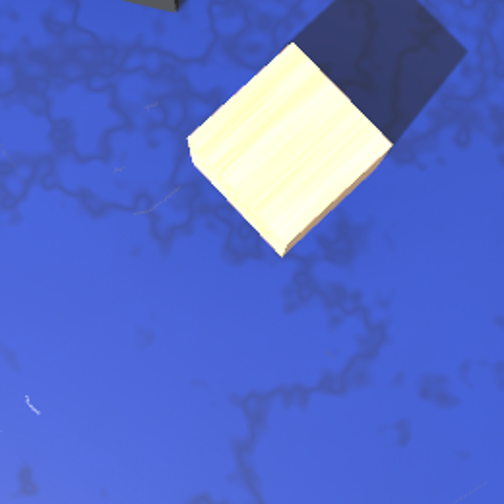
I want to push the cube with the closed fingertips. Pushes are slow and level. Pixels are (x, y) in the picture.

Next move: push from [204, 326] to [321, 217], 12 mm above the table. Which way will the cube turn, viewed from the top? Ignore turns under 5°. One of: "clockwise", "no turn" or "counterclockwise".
counterclockwise
